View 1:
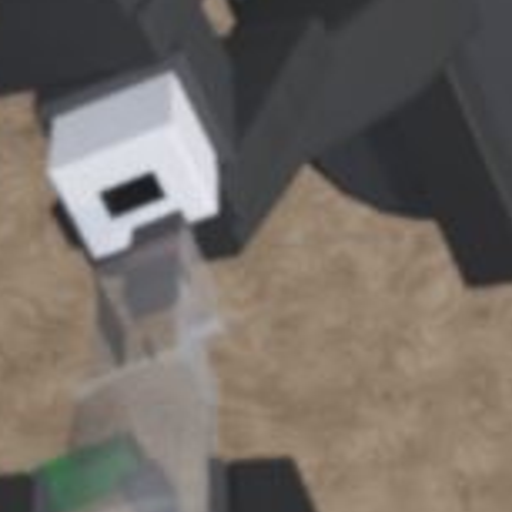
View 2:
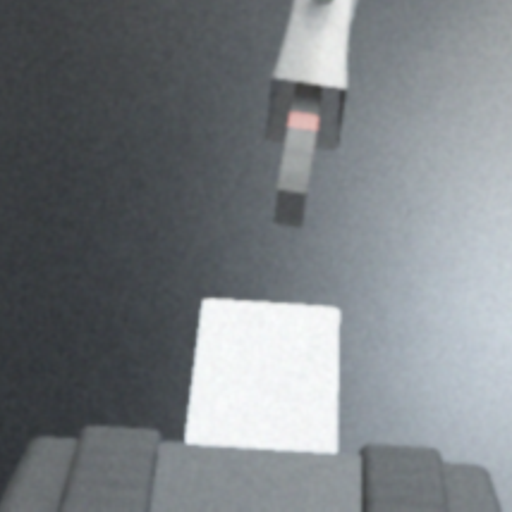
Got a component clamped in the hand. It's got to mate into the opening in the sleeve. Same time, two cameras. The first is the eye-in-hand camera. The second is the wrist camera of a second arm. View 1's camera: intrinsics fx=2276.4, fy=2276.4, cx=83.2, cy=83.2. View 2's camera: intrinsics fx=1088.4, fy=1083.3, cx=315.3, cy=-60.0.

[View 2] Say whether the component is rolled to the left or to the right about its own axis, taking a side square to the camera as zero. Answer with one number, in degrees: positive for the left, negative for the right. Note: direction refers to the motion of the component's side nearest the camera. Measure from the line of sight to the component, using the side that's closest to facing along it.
1

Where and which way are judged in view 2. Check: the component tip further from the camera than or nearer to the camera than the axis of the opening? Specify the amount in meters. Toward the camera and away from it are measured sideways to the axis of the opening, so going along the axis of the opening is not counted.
nearer, 0.003 m

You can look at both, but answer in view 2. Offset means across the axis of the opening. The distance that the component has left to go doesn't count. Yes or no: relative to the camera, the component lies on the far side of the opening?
No

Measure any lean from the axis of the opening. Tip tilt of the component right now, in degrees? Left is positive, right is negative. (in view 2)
+5°

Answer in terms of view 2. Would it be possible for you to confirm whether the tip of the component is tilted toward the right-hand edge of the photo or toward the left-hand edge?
It is tilted toward the left-hand edge.

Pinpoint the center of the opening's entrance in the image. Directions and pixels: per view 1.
x=132, y=195

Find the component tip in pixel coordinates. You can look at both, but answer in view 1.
x=162, y=228

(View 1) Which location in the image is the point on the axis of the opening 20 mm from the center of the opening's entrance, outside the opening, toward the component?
x=127, y=316

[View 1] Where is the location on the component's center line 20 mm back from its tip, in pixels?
x=150, y=342

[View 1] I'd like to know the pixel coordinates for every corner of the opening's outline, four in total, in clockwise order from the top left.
x=97, y=192, x=152, y=170, x=166, y=197, x=111, y=219

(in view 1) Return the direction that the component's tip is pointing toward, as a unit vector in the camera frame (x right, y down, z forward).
[0.07, -0.36, 0.93]

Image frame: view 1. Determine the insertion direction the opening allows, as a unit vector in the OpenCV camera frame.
[0.04, -0.43, 0.90]

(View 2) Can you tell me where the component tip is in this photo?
x=289, y=209

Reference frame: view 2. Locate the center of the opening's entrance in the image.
x=268, y=345

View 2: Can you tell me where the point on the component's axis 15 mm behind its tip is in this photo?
x=312, y=72

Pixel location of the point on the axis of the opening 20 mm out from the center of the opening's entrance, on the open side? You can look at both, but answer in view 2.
x=283, y=135

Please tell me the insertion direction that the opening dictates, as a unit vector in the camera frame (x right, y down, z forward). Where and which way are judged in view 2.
[-0.03, 0.63, -0.77]

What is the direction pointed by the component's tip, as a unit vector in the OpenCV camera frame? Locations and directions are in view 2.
[-0.11, 0.63, -0.77]

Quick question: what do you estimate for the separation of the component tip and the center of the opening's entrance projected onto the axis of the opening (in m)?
0.010 m

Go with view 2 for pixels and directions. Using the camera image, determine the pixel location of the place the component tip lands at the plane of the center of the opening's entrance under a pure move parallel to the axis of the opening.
x=283, y=321

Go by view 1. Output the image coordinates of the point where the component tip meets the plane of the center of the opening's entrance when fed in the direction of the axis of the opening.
x=163, y=172
